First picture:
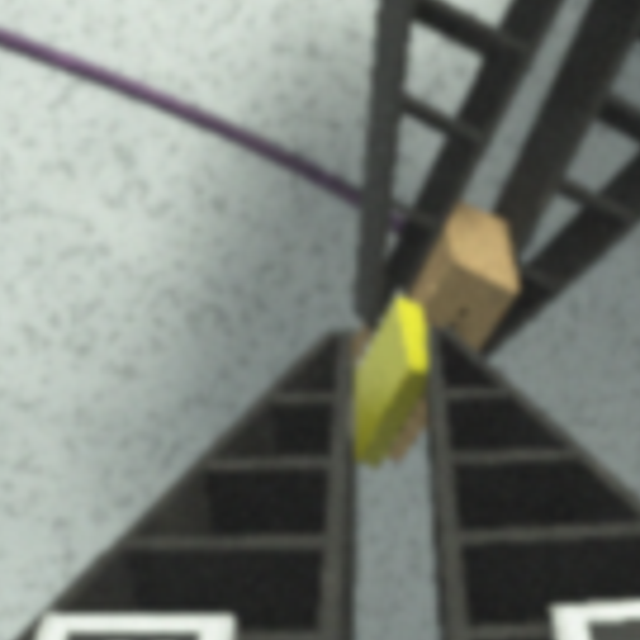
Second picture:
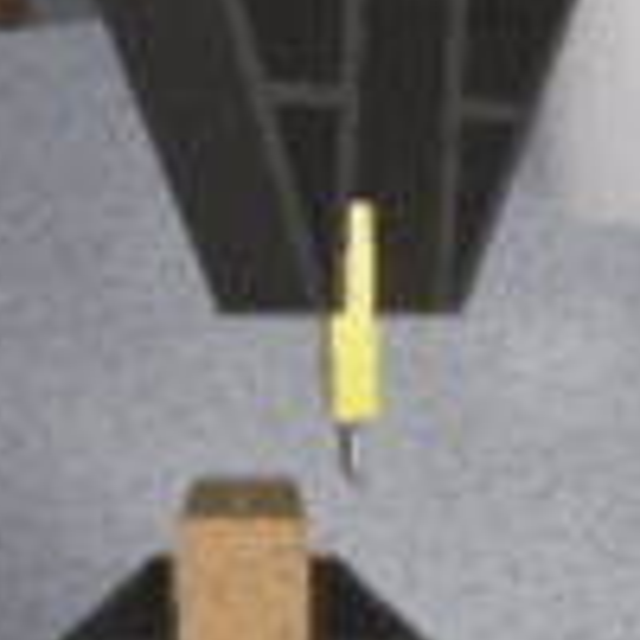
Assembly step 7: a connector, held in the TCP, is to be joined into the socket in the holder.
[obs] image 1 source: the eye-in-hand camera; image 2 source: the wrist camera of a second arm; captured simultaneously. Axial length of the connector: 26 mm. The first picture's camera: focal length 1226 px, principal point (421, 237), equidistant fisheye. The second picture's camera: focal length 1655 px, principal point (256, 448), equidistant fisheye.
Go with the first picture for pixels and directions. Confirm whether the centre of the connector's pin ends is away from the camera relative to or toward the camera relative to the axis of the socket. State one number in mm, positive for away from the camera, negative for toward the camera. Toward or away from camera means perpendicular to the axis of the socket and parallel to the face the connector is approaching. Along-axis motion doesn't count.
-5.1
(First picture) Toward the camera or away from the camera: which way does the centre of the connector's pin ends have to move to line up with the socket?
Away
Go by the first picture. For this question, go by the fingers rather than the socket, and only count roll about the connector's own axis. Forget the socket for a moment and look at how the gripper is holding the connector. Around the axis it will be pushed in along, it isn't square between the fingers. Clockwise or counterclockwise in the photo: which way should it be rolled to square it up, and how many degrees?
counterclockwise, 28 degrees
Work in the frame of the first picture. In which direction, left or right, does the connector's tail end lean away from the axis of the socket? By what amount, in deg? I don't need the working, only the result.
4 deg right
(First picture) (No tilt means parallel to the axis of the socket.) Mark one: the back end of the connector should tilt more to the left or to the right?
left
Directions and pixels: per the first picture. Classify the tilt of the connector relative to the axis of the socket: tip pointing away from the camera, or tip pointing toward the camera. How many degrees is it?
2 deg away
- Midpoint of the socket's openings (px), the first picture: (441, 345)
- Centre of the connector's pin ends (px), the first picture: (379, 326)
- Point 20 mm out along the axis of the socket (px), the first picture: (448, 419)
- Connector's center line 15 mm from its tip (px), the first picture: (387, 378)
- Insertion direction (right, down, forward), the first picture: [-0.03, -0.43, 0.90]
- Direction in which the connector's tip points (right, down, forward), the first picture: [-0.10, -0.40, 0.91]
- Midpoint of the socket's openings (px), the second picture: (240, 501)
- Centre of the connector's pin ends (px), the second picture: (350, 476)
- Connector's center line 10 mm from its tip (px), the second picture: (346, 371)
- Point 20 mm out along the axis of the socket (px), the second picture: (240, 290)
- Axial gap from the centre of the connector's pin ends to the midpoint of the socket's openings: 2.4 mm
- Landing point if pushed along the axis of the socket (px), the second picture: (350, 501)
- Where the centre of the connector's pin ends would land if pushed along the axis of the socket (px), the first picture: (379, 318)
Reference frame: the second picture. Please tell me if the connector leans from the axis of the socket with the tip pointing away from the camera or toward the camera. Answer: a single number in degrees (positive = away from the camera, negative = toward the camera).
3
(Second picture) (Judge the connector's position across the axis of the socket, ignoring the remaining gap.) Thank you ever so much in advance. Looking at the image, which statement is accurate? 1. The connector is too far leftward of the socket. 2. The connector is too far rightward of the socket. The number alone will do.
2
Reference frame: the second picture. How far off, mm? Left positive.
-10.4 mm
